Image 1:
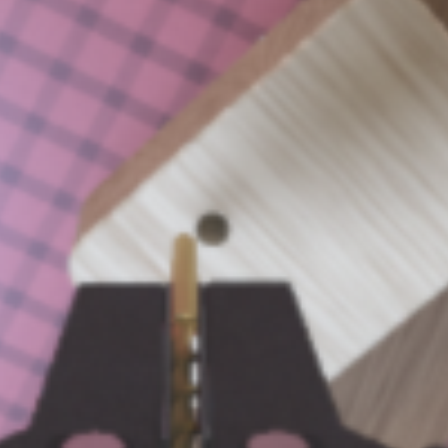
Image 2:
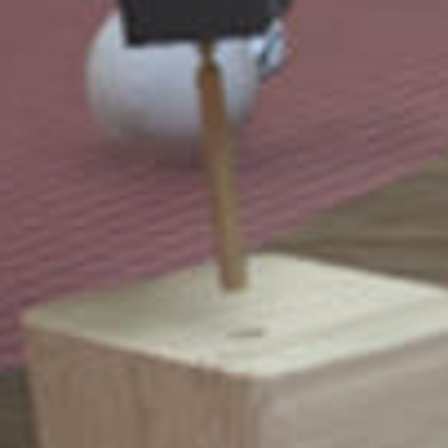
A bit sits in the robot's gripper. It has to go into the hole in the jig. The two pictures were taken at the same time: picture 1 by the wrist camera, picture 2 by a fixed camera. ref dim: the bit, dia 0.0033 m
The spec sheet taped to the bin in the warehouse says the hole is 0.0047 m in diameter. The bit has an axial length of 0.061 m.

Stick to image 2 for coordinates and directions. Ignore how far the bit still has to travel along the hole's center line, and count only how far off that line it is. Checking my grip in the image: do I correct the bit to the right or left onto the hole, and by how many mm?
Right, 0.9 mm

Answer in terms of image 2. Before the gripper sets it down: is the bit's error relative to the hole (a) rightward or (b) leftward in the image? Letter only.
b

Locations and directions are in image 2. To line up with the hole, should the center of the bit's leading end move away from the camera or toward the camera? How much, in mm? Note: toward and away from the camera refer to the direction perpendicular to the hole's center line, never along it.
3.7 mm away

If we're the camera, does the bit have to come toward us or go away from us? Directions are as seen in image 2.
away from us

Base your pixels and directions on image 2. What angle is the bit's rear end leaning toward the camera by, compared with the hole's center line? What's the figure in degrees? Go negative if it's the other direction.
0
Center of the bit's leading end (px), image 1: [184, 244]
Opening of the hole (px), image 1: [213, 229]
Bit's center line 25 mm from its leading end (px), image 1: [184, 319]
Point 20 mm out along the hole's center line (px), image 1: [216, 284]
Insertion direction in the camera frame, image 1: [0.00, -0.35, 0.94]
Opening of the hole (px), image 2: [248, 333]
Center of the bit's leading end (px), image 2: [235, 290]
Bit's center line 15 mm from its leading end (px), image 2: [220, 167]
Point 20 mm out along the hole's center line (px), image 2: [228, 171]
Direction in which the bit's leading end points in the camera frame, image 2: [0.09, 0.97, 0.25]
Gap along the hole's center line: 6.2 mm
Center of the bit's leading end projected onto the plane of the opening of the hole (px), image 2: [241, 341]
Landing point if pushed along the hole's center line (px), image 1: [184, 228]
